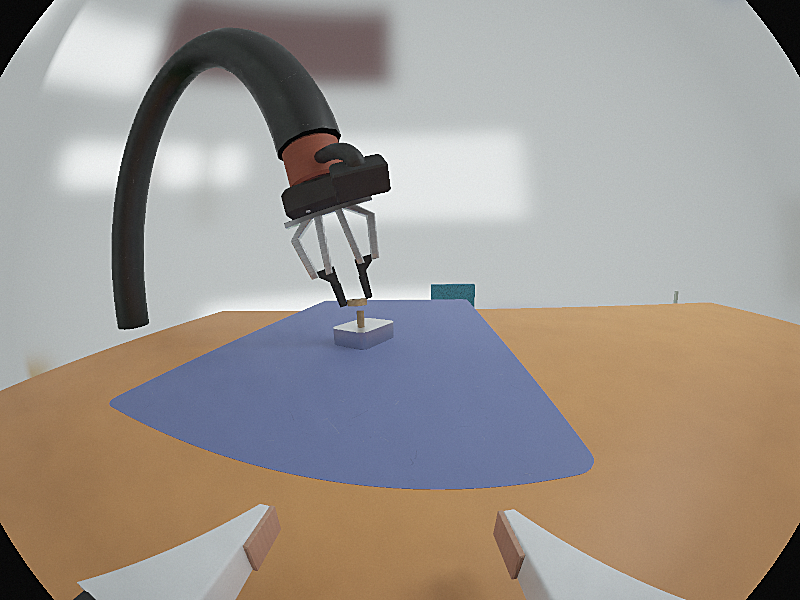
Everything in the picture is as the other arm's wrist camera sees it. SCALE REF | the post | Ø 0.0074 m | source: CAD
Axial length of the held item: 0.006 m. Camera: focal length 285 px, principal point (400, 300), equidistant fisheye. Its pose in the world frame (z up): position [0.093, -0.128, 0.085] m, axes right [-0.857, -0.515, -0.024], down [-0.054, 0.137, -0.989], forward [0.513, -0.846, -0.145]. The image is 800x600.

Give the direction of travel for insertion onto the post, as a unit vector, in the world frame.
[0.00, 0.00, -1.00]
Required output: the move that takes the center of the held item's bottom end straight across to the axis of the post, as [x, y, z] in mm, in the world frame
[-4.4, 1.0, 0.0]
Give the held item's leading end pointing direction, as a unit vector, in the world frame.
[-0.06, 0.03, -1.00]
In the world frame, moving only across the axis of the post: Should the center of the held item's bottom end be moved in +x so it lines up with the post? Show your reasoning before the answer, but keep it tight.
Move right ≈ 2.7 mm, along [-0.77, -0.64, 0.00]
Move away from the camera ≈ -3.5 mm, along [0.64, -0.77, 0.00]
x: 2.7 × -0.77 + -3.5 × 0.64 = -4.3 mm
=> no
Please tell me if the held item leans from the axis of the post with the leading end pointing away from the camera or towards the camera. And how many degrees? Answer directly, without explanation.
4° towards
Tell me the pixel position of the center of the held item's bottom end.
(357, 305)
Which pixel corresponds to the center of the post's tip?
(360, 310)
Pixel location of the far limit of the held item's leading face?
(357, 304)
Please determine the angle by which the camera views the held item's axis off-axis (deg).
84
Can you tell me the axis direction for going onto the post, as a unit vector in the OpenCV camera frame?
[0.02, 0.99, 0.15]
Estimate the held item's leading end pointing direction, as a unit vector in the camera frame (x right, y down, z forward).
[0.06, 0.99, 0.09]
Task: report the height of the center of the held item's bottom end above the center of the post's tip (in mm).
5.2
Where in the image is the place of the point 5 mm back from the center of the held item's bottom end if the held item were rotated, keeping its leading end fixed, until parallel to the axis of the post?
(357, 300)
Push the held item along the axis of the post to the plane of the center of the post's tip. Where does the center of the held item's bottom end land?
(357, 310)
